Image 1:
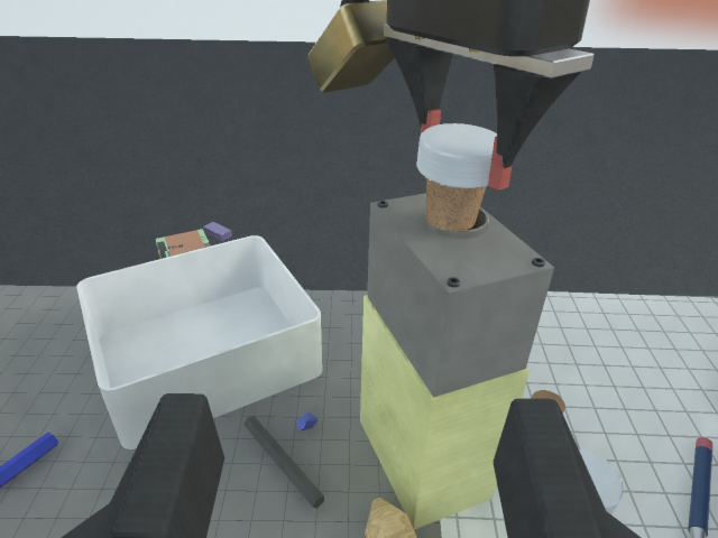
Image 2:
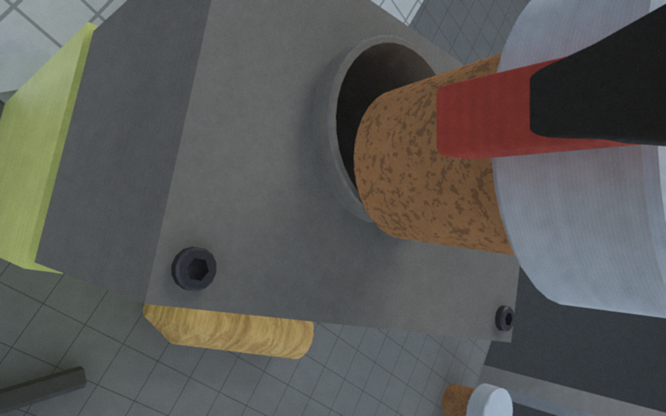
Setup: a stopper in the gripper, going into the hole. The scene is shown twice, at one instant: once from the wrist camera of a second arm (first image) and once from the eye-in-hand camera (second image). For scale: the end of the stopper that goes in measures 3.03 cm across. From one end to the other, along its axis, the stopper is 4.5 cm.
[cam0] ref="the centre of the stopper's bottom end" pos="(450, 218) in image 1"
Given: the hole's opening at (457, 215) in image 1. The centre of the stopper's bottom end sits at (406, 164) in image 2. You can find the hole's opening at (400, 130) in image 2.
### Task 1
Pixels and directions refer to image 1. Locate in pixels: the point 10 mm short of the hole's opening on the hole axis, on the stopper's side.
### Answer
(459, 199)

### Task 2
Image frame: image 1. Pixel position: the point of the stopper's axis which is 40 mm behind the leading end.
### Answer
(461, 148)

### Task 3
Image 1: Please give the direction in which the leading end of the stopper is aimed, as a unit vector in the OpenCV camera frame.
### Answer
[-0.04, 0.80, 0.60]

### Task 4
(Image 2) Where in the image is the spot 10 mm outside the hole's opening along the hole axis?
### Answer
(446, 123)

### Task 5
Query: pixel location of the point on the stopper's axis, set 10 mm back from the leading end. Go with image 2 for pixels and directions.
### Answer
(453, 160)

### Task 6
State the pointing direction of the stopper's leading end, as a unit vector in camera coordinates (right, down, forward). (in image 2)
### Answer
[-0.68, 0.01, 0.74]

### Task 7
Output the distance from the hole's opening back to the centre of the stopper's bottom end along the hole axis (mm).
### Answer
0.6 mm

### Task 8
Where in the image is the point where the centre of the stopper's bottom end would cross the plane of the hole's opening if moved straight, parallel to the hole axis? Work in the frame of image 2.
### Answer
(403, 164)

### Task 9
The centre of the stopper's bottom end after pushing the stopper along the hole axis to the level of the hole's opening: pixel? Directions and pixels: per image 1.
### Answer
(450, 219)

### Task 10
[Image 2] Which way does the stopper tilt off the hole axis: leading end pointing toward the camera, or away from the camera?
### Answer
toward

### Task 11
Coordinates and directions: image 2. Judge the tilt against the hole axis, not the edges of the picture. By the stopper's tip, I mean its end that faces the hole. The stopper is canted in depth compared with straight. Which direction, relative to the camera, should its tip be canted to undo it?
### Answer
Away from the camera
